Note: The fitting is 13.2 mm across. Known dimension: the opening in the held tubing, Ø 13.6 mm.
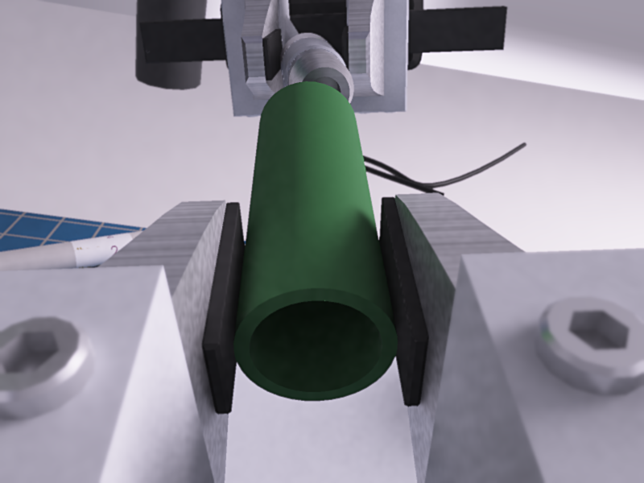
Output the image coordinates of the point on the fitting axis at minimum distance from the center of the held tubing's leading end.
[336, 114]

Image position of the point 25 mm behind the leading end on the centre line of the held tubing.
[310, 207]

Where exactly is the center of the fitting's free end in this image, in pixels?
[324, 93]

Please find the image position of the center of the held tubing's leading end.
[308, 127]

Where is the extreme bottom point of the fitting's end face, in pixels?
[324, 118]

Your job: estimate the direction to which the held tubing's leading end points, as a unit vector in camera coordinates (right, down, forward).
[-0.04, -0.60, 0.80]

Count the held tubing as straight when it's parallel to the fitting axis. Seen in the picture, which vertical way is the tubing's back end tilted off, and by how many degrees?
Down, 12.0°

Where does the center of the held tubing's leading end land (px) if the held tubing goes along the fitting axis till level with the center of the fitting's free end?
[300, 104]

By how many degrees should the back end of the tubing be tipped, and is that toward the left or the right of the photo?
3.7°, toward the right.

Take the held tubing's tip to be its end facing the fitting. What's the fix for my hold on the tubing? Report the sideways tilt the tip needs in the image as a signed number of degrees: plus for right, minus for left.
-3.7°

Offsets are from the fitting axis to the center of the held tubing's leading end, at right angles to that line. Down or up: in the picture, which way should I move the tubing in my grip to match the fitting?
up

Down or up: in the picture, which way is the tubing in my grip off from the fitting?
down
